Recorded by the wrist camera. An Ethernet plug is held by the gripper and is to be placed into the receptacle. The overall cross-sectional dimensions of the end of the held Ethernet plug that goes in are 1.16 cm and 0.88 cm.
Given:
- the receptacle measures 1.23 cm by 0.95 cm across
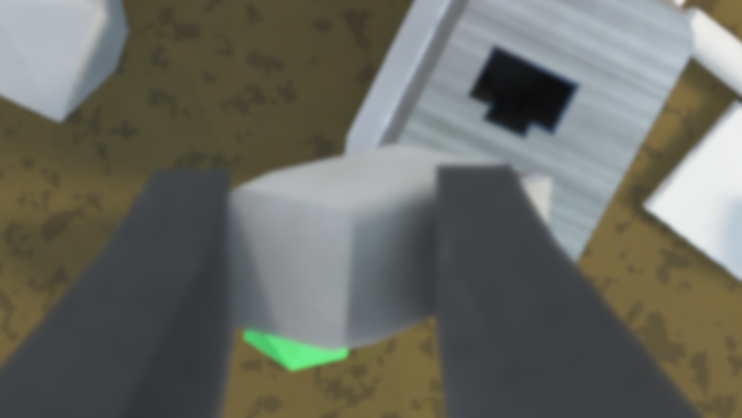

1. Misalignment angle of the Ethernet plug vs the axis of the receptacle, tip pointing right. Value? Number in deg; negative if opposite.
+27
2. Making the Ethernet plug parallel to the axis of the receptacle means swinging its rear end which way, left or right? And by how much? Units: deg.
right, 27°
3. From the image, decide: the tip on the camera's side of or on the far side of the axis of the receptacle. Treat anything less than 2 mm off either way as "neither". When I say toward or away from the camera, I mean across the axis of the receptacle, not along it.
neither
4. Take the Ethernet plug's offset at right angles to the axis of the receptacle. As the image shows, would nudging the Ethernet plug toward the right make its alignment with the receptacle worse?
No
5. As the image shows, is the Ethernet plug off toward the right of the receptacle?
No
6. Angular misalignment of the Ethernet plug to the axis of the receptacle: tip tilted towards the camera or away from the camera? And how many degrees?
away, 18°
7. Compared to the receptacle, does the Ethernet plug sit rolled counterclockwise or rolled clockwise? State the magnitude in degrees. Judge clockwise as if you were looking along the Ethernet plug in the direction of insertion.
counterclockwise, 24°
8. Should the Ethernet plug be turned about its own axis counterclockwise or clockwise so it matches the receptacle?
clockwise
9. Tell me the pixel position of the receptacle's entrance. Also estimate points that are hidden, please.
(524, 90)
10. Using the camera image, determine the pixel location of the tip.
(504, 196)
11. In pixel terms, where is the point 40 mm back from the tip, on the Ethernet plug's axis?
(307, 261)
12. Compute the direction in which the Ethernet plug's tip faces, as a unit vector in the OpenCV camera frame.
[0.50, -0.05, 0.87]
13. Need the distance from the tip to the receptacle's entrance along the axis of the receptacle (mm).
35.6 mm
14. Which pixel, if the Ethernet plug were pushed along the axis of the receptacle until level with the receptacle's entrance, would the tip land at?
(491, 96)
